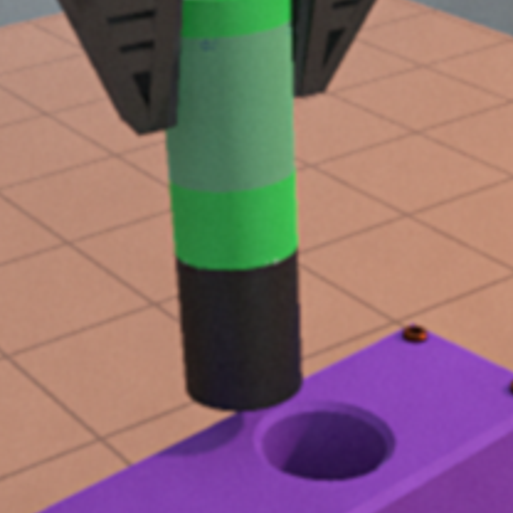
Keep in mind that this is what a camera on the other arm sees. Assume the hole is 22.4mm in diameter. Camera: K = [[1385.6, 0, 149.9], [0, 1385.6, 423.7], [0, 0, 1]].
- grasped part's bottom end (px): (244, 386)
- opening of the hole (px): (324, 439)
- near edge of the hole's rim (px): (324, 476)
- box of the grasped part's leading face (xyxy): [185, 360, 302, 414]
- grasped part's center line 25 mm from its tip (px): (236, 255)
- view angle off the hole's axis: 55.3 degrees
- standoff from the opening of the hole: 8 mm
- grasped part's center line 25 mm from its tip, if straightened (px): (245, 261)
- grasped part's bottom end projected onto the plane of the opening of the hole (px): (243, 421)
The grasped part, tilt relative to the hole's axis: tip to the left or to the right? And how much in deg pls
3.7 degrees right
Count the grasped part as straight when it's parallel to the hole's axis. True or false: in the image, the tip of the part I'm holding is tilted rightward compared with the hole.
True
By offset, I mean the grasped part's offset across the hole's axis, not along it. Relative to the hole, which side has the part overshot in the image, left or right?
Left
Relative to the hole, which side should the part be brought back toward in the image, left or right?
Right
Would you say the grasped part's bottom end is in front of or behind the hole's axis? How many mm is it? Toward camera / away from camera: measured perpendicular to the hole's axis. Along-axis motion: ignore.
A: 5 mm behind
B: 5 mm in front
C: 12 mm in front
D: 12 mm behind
A
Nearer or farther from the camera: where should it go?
nearer
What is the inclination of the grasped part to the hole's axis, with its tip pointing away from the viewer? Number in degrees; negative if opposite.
-5.6
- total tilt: 6.7 degrees
